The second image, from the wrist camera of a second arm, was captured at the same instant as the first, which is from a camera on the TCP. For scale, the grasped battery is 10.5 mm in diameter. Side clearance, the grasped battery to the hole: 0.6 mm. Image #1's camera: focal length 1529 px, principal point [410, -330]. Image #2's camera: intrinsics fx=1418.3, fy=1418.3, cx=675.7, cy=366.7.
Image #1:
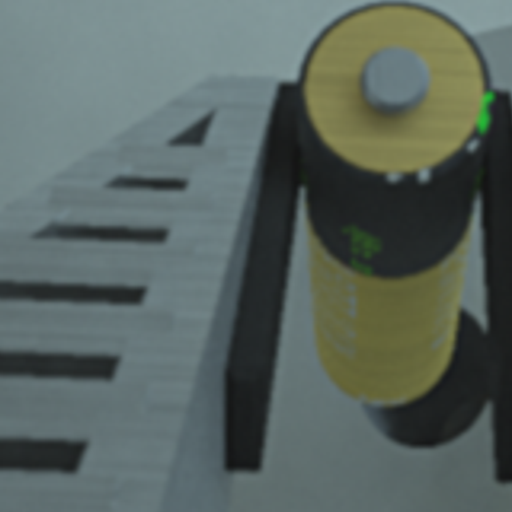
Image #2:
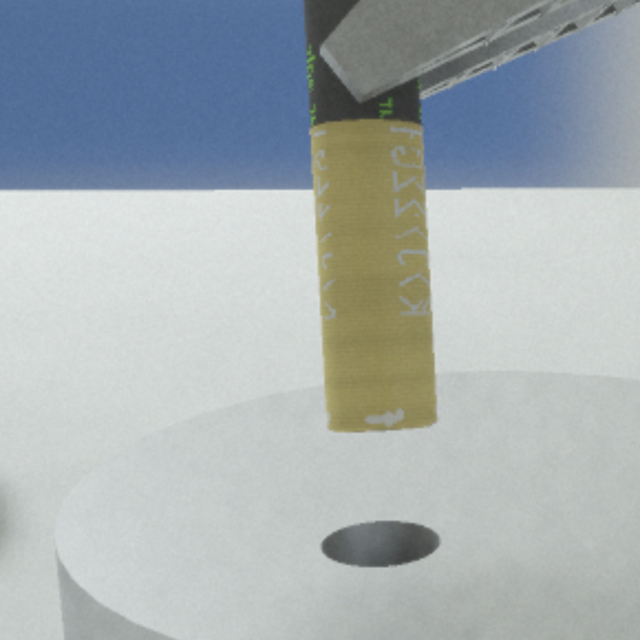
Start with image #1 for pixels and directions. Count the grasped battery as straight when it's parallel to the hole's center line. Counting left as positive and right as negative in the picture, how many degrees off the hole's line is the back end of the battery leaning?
-15°
